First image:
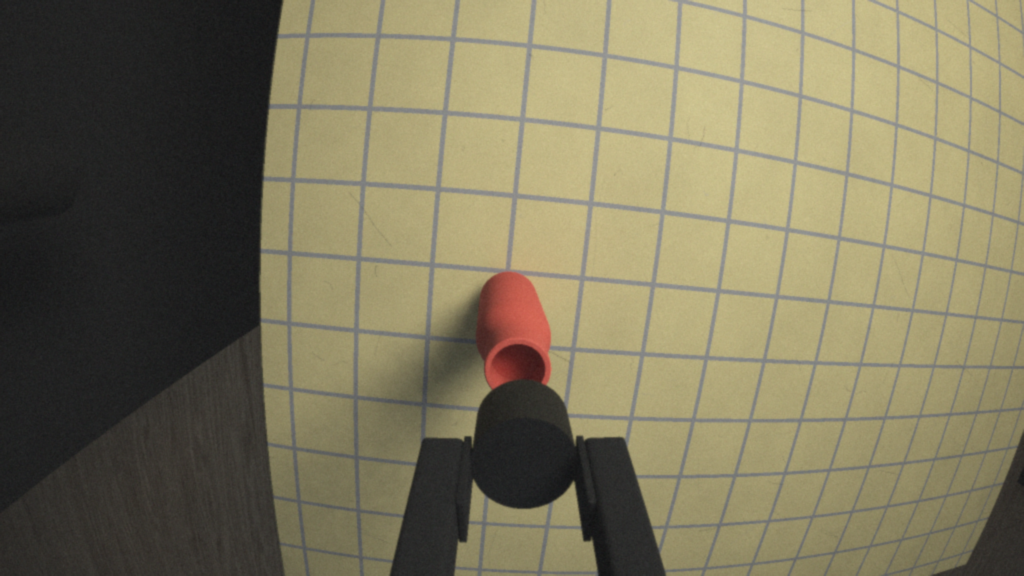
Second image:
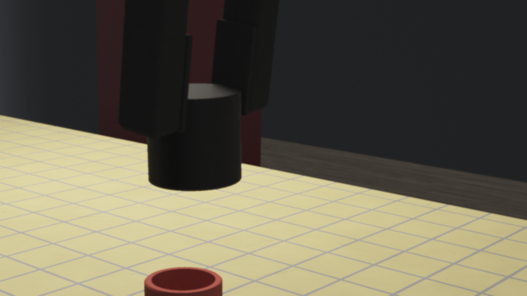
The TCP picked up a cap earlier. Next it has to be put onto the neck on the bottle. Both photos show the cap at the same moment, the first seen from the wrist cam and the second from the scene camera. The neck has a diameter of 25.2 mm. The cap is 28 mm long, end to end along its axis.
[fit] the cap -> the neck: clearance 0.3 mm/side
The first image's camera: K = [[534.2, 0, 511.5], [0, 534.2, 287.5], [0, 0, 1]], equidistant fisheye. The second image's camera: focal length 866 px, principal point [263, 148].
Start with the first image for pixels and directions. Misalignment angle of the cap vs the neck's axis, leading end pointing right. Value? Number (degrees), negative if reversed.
2
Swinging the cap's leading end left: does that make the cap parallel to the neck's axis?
yes
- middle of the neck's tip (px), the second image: [183, 279]
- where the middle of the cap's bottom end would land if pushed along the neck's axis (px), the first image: [517, 382]
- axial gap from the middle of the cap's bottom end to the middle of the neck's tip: 33.9 mm
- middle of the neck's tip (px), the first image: [517, 370]
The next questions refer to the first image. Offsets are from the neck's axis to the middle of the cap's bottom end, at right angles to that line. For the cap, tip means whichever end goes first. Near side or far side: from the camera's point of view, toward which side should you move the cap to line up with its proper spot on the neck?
Near side
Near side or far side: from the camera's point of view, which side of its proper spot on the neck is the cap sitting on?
Far side
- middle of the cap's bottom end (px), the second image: [195, 178]
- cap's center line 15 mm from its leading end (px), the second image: [194, 131]
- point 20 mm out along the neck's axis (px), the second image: [183, 219]
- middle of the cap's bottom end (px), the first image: [522, 421]
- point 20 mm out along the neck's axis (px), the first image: [520, 390]
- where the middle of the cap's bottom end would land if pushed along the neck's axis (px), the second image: [195, 282]
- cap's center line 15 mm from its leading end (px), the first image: [523, 443]
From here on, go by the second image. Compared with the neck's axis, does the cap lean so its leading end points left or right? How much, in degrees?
1° right
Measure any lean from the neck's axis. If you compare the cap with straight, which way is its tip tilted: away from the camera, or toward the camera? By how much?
Away from the camera, 2 degrees
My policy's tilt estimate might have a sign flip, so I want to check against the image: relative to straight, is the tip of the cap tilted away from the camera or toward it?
The tip is tilted away from the camera.
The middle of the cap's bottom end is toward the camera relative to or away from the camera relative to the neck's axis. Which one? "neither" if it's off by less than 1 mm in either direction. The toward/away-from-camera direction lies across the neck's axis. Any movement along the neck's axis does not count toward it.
toward
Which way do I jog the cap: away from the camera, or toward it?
away
